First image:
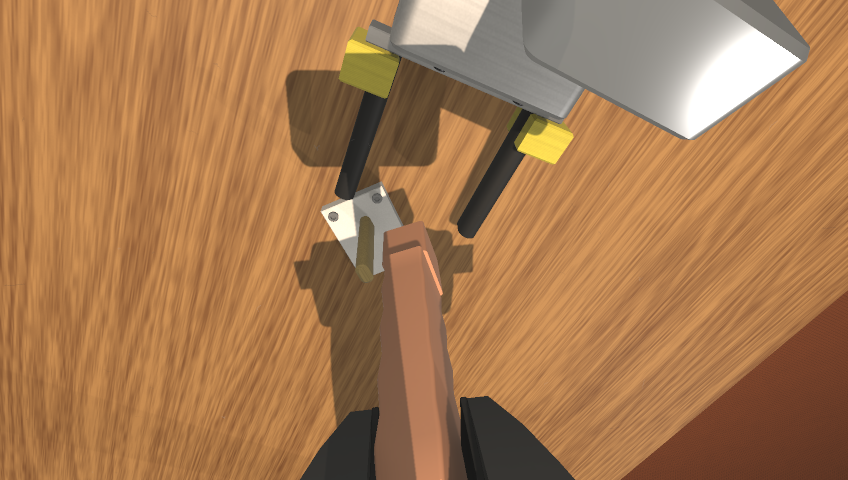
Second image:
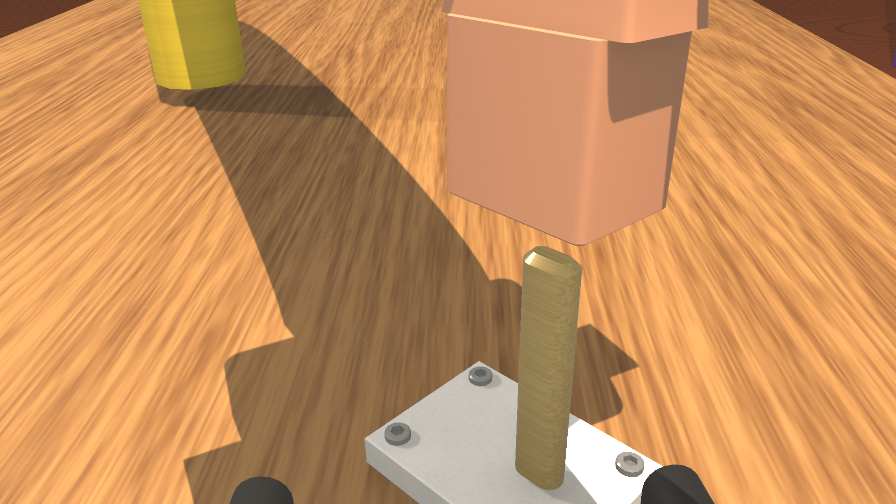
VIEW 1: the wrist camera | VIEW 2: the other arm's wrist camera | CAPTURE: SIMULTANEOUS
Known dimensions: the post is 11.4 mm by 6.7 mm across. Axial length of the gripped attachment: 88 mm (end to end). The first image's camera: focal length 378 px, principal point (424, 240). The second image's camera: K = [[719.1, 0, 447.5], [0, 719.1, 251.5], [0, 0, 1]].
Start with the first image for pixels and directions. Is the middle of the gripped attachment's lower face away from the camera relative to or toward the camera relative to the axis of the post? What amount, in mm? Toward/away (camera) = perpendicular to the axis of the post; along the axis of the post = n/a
33 mm toward
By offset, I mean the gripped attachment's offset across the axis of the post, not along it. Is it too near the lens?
Yes
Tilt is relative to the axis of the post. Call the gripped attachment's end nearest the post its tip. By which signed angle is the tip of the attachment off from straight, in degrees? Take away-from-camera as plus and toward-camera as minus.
-2°
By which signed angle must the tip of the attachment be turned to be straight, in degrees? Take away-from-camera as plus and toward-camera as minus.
+2°
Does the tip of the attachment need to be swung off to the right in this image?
No.
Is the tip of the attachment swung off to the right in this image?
Yes.
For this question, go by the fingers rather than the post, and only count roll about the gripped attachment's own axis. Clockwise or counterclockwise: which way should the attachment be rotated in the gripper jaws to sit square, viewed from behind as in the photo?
Clockwise
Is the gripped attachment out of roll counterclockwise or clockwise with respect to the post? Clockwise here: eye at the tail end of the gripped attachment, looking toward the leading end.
Clockwise
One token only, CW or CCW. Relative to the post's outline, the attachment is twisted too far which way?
CW
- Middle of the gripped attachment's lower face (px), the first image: (411, 247)
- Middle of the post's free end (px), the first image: (364, 275)
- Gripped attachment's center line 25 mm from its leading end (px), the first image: (414, 290)
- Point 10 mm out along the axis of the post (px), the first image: (363, 288)
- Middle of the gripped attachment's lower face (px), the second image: (553, 199)
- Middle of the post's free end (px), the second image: (552, 254)
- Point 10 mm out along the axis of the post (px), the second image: (556, 203)
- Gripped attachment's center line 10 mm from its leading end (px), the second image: (559, 112)
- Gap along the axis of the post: 29 mm
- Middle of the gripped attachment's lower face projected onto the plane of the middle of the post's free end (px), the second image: (541, 397)
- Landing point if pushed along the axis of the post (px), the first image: (406, 213)
